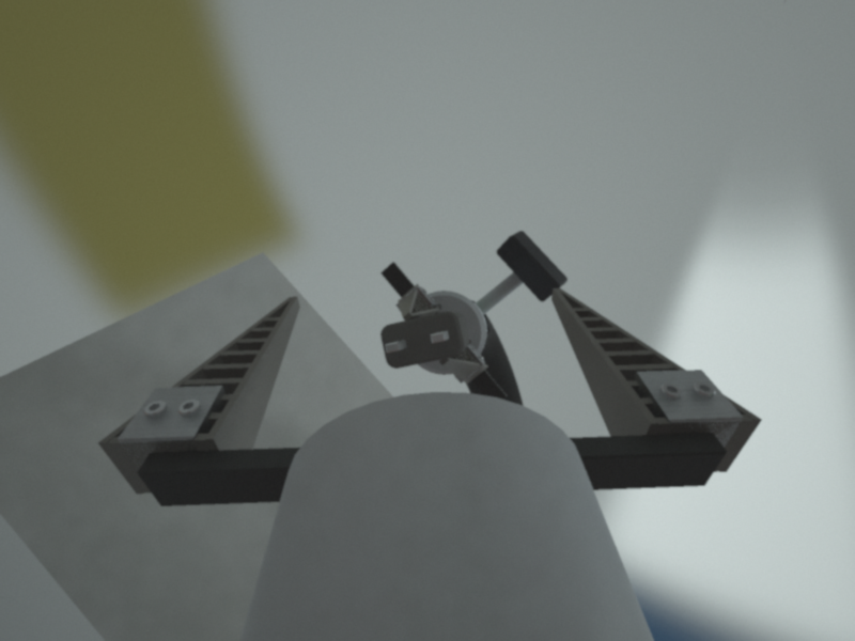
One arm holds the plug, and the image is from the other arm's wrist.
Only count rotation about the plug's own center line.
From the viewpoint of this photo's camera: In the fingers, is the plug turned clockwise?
Yes

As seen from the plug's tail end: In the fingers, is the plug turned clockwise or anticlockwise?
Anticlockwise

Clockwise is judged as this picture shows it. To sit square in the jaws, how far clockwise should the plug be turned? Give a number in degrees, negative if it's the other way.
-27.9
